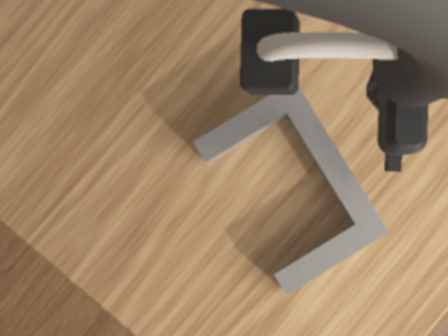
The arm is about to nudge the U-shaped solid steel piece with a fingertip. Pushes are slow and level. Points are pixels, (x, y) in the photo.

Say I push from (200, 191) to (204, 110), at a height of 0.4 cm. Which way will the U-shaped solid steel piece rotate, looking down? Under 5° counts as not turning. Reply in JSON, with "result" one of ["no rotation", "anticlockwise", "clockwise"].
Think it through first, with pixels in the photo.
In the photo, it goes mostly up.
The center of mass is at (304, 179).
The push's line passes left of the center of mass.
Pushing up, left of the center of mass, turns it clockwise.
Answer: {"result": "clockwise"}
